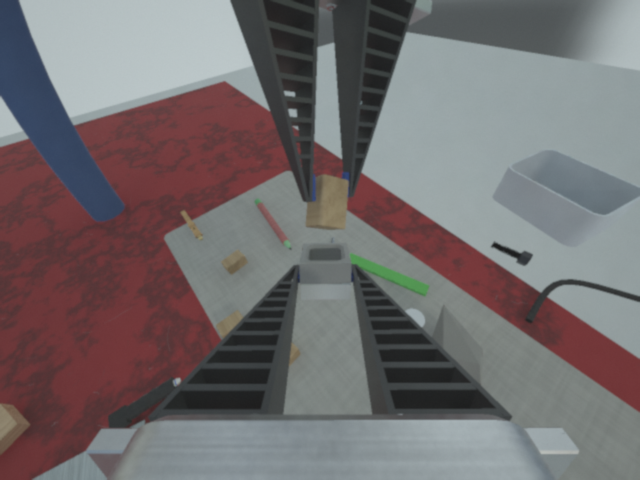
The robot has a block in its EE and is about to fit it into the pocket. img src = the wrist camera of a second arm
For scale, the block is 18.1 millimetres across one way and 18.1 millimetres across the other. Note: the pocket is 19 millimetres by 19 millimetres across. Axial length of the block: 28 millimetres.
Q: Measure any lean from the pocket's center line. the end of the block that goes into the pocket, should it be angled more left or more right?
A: right
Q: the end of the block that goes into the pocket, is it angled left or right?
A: left
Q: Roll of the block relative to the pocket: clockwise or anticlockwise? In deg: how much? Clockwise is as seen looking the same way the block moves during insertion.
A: 33° anticlockwise
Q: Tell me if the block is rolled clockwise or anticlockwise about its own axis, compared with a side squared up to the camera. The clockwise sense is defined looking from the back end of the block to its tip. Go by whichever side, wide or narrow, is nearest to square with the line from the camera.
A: Anticlockwise
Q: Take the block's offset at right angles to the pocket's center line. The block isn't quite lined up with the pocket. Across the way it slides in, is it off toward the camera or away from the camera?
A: away
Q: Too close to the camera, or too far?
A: Too far.
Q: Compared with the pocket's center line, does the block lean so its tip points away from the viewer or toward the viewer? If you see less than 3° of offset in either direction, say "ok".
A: Toward
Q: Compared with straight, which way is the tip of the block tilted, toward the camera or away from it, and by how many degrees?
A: Toward the camera, 24°
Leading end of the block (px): (325, 228)
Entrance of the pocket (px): (325, 251)
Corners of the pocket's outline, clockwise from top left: (309, 245), (340, 245), (342, 258), (307, 259)
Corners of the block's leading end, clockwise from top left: (304, 226), (320, 225), (346, 229), (328, 230)
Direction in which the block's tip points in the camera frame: [-0.07, 1.00, -0.04]
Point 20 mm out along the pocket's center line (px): (324, 218)
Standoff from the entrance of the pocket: 0.0135 m
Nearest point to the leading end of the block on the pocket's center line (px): (324, 230)
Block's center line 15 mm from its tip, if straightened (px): (324, 202)
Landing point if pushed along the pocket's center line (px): (325, 249)
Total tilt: 25°
